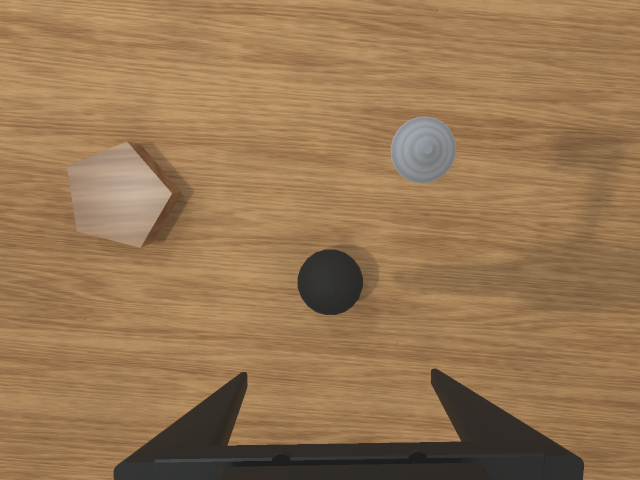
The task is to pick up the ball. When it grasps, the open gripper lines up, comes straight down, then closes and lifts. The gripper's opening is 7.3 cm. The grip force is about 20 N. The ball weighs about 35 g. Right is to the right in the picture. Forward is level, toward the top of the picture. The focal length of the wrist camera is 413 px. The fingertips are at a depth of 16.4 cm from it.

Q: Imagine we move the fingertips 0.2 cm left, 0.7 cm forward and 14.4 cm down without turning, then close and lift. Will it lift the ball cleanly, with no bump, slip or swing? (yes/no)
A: yes

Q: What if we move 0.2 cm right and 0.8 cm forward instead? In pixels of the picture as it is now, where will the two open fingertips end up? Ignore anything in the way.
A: (251, 361) and (435, 358)

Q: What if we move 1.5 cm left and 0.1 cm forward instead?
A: (209, 375) and (392, 372)

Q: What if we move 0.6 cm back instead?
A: (247, 392) and (430, 389)

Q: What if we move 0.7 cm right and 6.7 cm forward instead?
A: (262, 210) and (458, 206)

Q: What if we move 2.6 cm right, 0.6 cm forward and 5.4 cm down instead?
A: (314, 318) and (453, 315)

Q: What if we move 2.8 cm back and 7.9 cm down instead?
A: (271, 358) and (394, 356)

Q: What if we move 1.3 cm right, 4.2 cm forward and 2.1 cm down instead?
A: (282, 265) and (452, 262)
